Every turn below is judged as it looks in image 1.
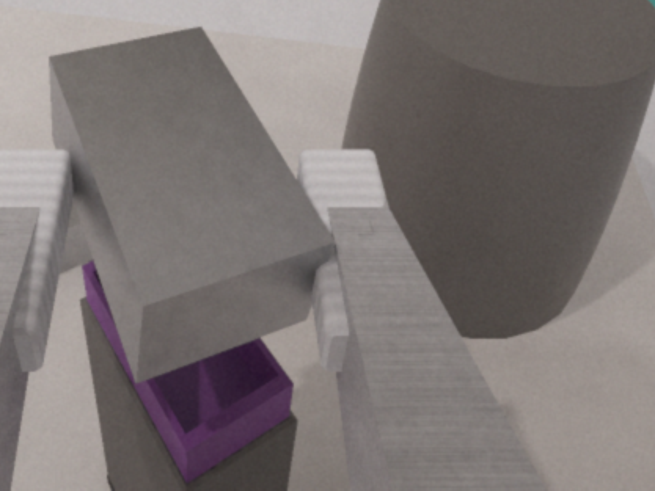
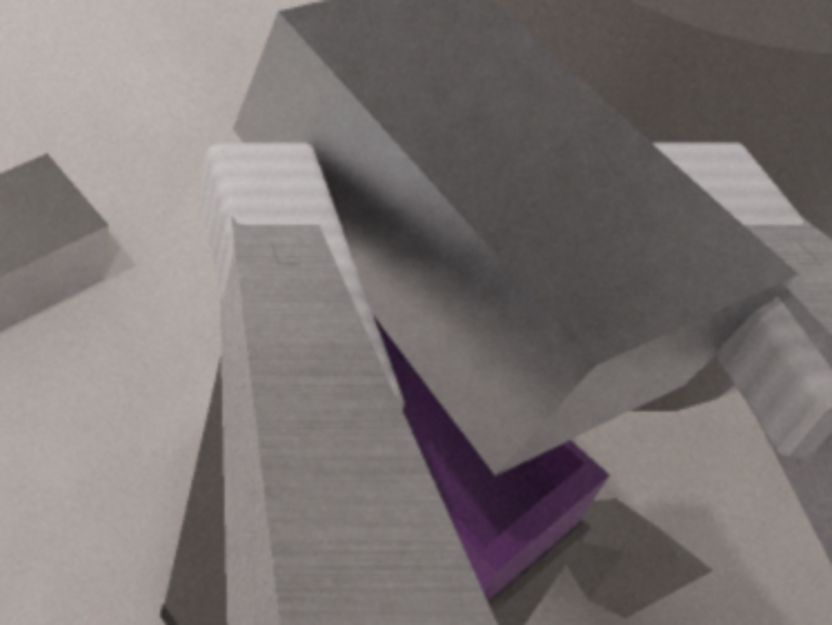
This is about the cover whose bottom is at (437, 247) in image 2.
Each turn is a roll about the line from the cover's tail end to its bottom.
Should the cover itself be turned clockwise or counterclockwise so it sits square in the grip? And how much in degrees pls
23° clockwise
